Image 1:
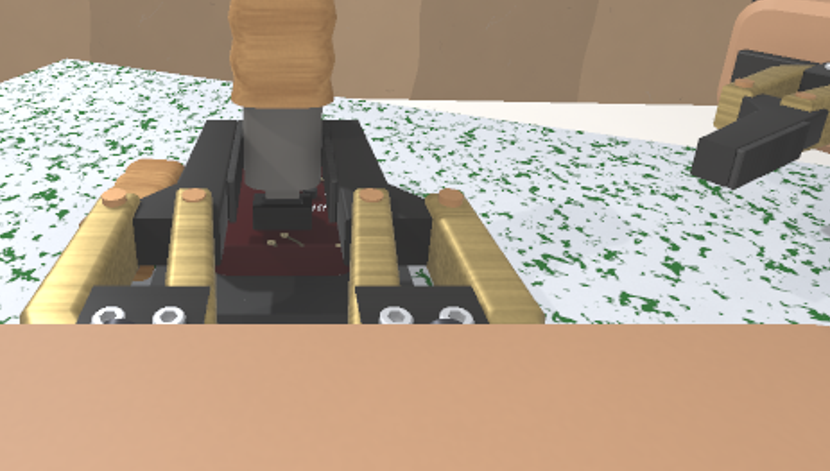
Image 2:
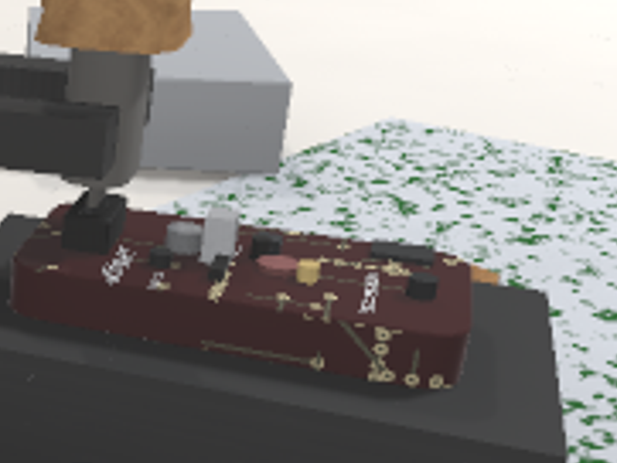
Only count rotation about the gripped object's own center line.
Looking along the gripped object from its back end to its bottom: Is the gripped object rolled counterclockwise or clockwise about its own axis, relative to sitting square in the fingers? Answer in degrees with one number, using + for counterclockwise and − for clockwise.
0
